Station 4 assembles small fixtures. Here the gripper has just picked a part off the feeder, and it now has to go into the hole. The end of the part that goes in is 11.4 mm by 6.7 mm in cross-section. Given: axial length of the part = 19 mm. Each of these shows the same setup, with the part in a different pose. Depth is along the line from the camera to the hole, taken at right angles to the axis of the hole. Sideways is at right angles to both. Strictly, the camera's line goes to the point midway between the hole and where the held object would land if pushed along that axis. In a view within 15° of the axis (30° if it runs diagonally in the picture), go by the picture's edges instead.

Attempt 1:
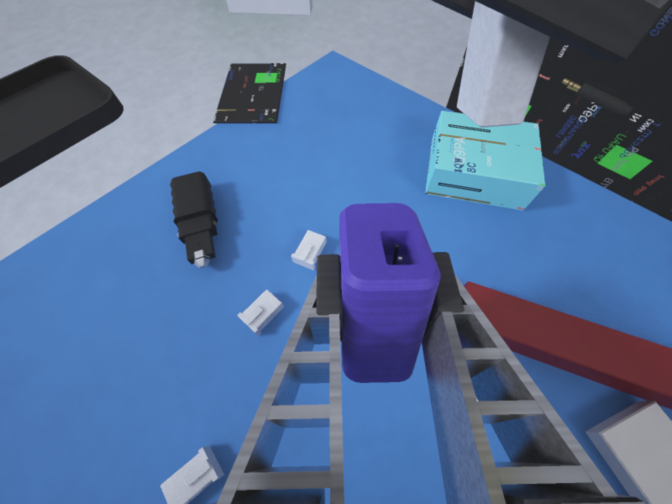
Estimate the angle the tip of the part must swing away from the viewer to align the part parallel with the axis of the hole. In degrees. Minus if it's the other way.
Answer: -1

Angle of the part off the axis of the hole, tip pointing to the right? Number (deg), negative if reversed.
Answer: 3

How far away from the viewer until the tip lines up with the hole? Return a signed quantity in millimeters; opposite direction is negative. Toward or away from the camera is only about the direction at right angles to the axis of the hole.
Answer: -5.6

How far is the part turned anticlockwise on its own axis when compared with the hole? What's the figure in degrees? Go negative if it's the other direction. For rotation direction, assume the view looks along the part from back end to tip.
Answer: 0
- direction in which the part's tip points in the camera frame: [0.07, 0.76, 0.64]
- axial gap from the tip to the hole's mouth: 26.4 mm

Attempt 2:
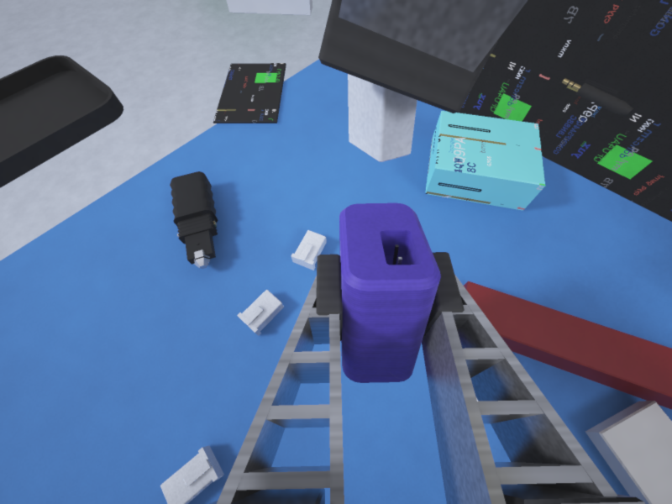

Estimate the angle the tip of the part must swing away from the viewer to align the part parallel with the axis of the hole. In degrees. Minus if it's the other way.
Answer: -1

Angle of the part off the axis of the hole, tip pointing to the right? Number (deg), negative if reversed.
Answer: 1

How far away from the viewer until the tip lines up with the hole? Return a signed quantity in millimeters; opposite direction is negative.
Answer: -2.7

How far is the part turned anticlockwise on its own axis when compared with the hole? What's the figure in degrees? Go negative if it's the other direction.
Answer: 26
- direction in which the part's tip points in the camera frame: [0.04, 0.75, 0.65]
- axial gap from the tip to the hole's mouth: 20.4 mm

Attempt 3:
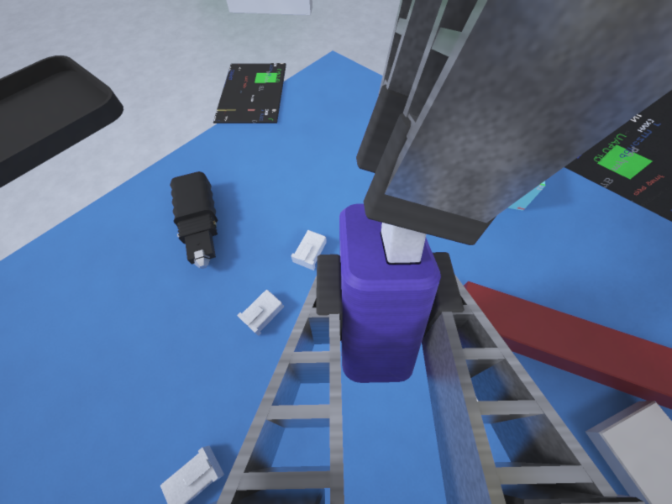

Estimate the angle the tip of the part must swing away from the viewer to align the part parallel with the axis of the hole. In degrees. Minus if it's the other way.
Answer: 0

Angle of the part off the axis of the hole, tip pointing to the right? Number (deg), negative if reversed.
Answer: 0

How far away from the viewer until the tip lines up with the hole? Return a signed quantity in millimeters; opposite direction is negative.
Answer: 0.0

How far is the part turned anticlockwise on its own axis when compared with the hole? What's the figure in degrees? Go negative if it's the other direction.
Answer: 0
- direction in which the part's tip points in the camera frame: [0.01, 0.77, 0.64]
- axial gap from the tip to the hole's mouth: 0.1 mm

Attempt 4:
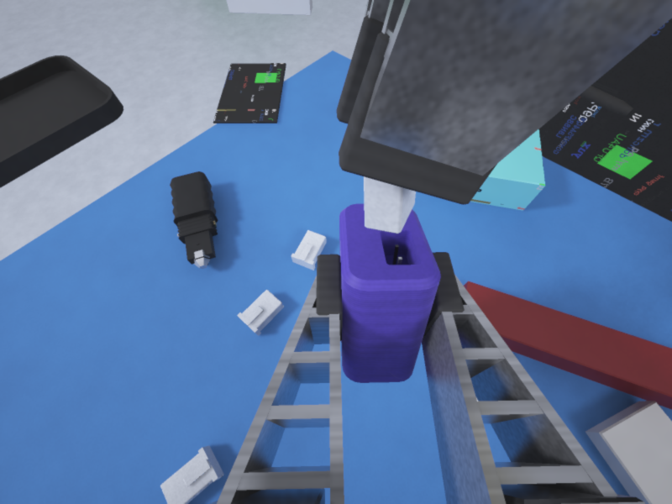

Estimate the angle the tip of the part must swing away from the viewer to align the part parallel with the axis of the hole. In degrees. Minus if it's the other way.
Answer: 0

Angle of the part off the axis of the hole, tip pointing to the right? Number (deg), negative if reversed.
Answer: 4

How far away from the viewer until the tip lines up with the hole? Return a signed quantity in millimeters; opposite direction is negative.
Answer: 3.3

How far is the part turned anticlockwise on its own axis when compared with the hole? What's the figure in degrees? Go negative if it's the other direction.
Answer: -25
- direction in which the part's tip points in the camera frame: [0.08, 0.78, 0.62]
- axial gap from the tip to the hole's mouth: 9.8 mm

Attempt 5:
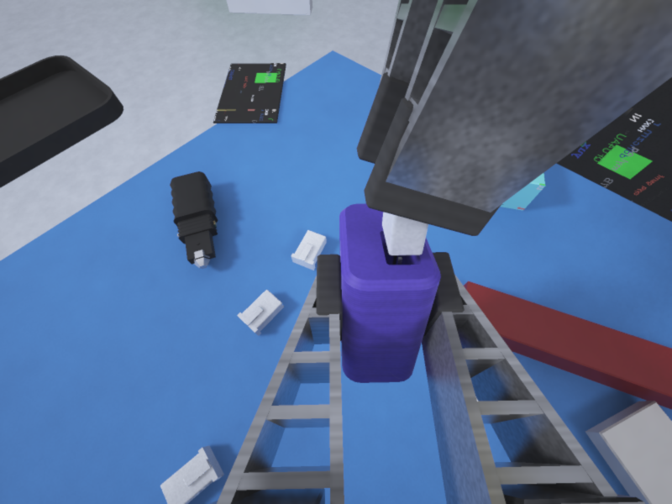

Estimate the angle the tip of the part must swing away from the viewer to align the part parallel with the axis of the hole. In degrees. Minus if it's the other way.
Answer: 0

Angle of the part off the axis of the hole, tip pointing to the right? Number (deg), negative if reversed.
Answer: 0

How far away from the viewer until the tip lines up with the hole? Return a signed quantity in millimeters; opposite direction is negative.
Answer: 0.0

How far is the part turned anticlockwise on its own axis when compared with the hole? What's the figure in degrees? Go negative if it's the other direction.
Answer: 0
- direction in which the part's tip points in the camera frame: [0.01, 0.77, 0.64]
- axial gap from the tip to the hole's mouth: 2.1 mm

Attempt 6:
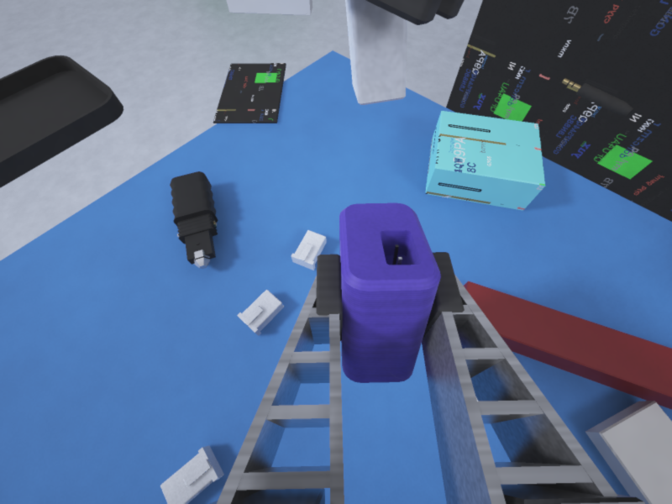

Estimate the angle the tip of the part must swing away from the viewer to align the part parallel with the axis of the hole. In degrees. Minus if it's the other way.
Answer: -3

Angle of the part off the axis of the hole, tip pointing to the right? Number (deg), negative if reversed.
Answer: 6

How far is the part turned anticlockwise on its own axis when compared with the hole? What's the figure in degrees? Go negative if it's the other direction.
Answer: 1
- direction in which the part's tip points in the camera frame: [0.13, 0.74, 0.66]
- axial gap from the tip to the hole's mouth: 30.5 mm

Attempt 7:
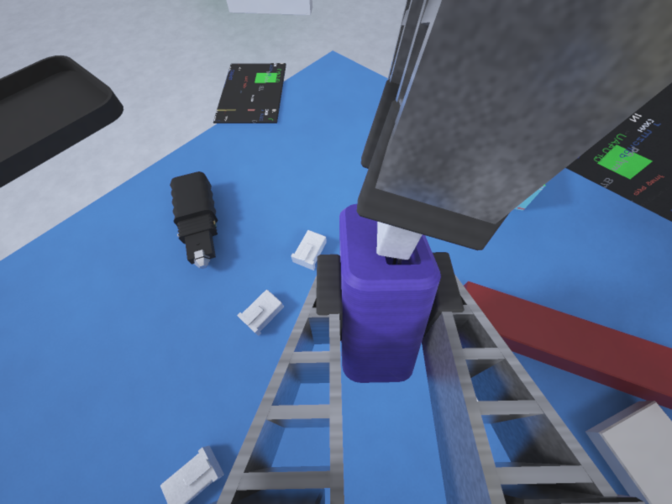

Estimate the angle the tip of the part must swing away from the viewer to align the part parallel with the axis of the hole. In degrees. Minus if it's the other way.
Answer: -11

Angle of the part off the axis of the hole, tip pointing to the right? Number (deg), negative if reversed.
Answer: -11

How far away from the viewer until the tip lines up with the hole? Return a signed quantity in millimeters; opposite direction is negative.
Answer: 0.4

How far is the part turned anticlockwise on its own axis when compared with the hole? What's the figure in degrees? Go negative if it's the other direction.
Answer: -6
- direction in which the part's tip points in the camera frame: [-0.12, 0.59, 0.79]
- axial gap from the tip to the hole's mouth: 2.7 mm
